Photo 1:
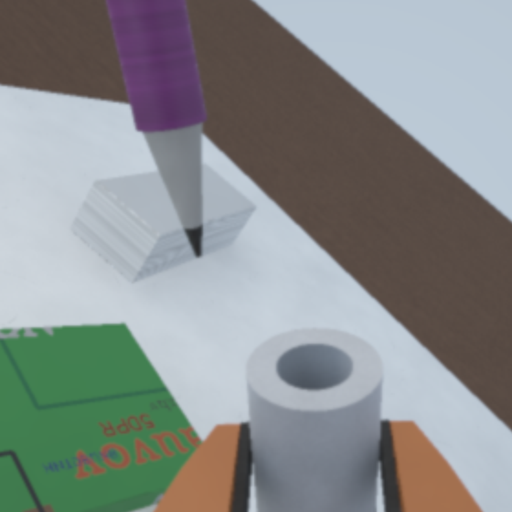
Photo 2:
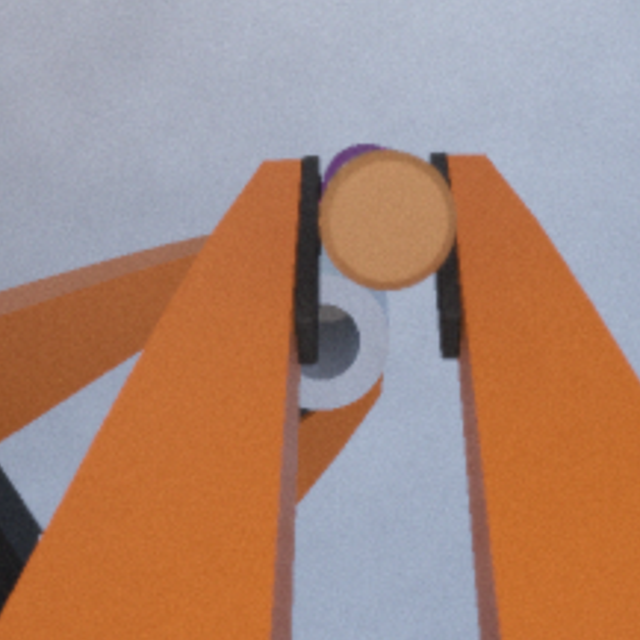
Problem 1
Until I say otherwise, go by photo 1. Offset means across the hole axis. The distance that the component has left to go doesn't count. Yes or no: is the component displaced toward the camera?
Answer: No
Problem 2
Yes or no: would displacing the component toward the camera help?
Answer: Yes
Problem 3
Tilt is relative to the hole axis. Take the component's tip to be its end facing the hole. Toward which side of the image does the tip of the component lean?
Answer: Right
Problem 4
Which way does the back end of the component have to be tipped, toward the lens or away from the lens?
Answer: Toward the lens
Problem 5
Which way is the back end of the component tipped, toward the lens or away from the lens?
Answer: Away from the lens
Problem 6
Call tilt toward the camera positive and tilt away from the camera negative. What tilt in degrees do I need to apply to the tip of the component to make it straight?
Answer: -7°
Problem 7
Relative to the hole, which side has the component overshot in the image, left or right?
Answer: Left
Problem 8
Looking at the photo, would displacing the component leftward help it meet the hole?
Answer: No
